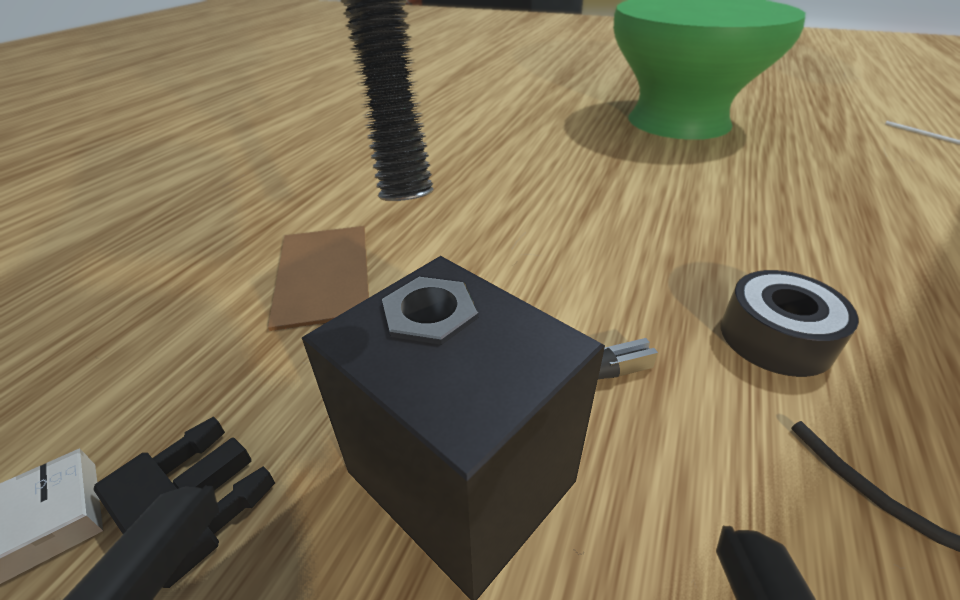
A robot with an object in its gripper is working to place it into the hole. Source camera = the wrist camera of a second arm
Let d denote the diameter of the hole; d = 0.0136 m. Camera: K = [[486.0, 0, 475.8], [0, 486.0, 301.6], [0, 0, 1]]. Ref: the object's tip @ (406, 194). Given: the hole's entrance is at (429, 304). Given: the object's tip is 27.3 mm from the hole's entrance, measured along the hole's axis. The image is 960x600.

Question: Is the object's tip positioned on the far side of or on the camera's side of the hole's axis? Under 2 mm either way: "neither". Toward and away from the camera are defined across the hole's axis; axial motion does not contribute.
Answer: far side
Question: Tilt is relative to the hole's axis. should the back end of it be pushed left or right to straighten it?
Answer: right
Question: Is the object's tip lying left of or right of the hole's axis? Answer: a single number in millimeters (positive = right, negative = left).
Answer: -2.2
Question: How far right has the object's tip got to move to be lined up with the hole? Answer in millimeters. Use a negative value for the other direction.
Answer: 2.2
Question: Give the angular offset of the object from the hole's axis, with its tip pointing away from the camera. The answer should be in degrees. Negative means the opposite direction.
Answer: -16
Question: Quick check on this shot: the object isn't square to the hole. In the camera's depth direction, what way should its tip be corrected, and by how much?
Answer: Away from the camera, 16°
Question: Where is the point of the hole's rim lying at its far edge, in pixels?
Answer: (426, 287)
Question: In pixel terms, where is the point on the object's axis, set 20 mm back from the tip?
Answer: (389, 91)
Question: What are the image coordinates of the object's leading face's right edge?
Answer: (433, 191)
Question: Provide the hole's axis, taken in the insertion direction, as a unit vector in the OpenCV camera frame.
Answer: [0.02, 0.77, 0.64]
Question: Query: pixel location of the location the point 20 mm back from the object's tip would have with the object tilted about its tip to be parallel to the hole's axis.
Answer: (394, 95)
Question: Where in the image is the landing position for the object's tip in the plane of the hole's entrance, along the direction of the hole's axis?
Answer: (418, 295)
